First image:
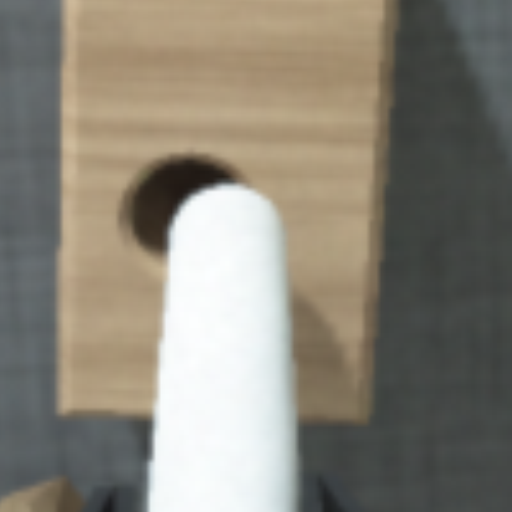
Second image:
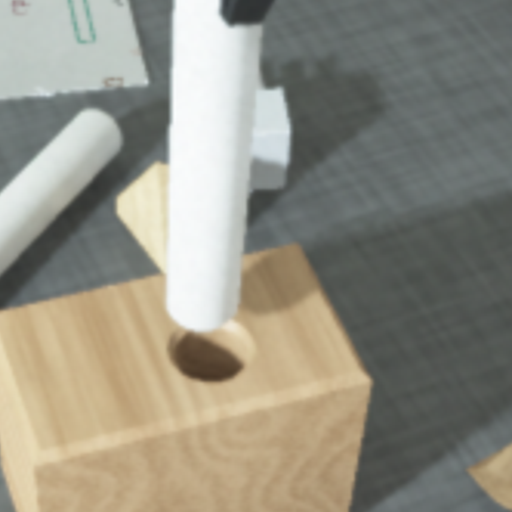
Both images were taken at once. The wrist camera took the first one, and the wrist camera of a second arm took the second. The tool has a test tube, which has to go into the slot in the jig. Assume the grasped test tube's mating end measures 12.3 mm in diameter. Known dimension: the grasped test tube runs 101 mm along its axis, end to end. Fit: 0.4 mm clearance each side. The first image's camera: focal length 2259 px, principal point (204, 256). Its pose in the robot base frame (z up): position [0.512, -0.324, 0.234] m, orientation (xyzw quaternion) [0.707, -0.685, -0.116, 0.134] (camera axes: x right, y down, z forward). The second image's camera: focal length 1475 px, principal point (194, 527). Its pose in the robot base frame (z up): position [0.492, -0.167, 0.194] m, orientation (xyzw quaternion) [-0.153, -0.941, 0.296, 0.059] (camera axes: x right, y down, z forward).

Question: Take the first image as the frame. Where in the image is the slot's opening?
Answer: (189, 219)
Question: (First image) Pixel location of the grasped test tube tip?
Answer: (228, 238)
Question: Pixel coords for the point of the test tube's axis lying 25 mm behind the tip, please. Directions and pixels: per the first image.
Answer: (227, 326)
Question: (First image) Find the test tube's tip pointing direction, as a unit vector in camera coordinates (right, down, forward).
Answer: [0.02, -0.35, 0.94]
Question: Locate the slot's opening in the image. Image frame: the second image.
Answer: (211, 349)
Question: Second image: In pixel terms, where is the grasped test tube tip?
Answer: (202, 306)
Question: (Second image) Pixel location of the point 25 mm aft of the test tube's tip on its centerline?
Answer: (208, 199)
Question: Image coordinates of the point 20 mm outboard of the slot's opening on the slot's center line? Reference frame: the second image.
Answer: (215, 266)
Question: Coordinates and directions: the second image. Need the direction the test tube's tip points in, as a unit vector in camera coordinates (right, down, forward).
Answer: [-0.03, 0.55, 0.84]
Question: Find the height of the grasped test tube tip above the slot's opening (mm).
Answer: 6.7
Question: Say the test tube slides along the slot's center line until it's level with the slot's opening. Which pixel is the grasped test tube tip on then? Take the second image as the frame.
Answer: (201, 333)
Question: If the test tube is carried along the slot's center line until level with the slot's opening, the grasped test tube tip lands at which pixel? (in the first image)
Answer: (227, 217)
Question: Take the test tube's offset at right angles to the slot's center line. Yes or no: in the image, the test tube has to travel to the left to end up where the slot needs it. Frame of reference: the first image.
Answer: Yes
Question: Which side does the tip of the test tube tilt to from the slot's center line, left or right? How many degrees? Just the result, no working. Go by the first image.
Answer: 2 degrees right
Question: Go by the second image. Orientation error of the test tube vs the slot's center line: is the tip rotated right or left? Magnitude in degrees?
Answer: 1 degree left
